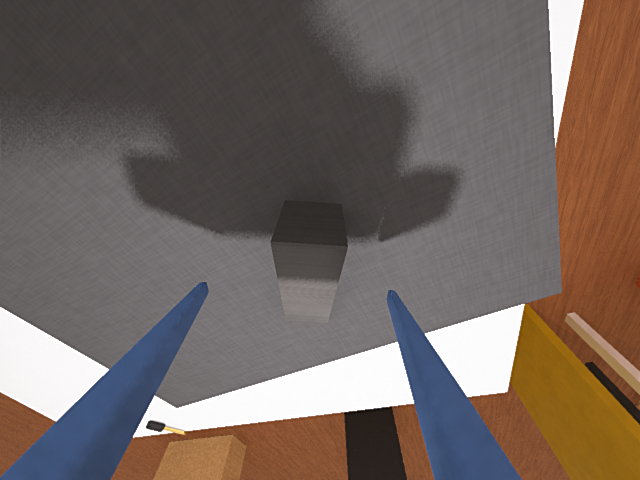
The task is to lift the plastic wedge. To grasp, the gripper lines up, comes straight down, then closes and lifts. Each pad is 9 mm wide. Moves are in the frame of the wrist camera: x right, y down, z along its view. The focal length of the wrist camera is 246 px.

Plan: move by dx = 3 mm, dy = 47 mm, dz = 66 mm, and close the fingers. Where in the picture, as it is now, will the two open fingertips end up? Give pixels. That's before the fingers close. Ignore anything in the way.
(248, 328) and (369, 333)

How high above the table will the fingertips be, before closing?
16 mm

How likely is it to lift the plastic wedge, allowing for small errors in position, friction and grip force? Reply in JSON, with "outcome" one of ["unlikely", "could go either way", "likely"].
{"outcome": "unlikely"}
